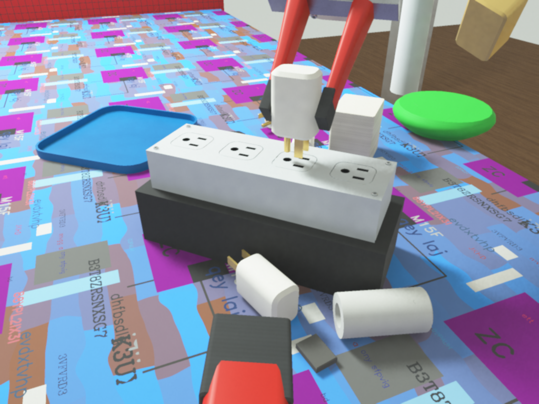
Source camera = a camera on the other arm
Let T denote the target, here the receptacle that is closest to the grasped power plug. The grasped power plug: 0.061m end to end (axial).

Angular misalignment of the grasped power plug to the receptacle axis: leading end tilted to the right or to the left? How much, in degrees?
0°
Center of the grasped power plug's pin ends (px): (294, 152)
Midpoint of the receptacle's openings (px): (294, 160)
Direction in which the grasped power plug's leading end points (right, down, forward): [0.01, 0.84, 0.54]
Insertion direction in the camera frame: [0.00, 0.84, 0.54]
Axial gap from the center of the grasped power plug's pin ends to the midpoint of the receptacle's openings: 6.5 mm
